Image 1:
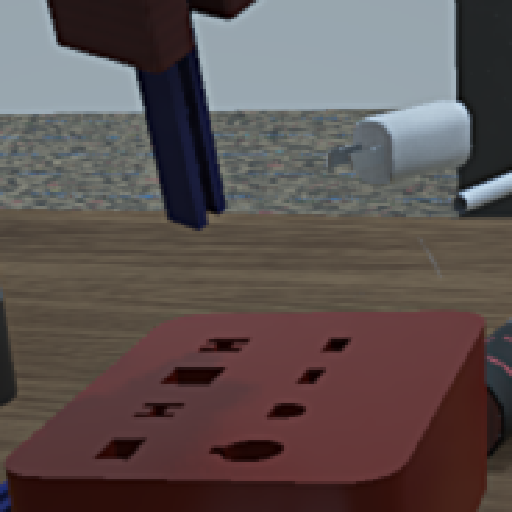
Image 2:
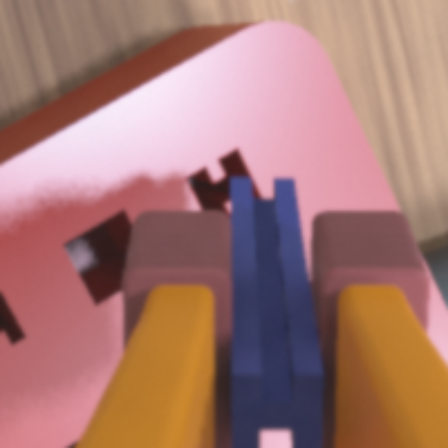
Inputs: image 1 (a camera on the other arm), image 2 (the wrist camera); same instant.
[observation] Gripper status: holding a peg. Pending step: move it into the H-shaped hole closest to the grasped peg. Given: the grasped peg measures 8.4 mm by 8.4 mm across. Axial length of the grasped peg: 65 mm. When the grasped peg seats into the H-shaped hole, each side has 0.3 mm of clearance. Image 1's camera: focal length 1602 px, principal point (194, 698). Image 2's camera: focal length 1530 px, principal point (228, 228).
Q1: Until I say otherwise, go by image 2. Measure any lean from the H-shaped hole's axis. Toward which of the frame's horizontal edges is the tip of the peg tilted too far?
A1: Toward the top edge
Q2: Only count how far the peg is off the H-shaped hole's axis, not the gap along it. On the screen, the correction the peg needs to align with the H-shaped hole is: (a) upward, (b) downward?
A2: (a) upward
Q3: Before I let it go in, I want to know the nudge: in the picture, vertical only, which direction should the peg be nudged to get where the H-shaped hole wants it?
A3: Up
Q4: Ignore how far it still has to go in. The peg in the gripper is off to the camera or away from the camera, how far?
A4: To the camera, 3.7 mm.
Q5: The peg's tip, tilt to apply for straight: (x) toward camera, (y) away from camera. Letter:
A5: x
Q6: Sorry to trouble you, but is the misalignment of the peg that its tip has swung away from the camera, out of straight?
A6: Yes
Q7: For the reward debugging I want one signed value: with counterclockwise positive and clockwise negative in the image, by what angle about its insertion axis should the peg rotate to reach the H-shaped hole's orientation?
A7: 25.8°
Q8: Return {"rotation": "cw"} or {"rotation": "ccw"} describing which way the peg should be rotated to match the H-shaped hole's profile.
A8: {"rotation": "ccw"}
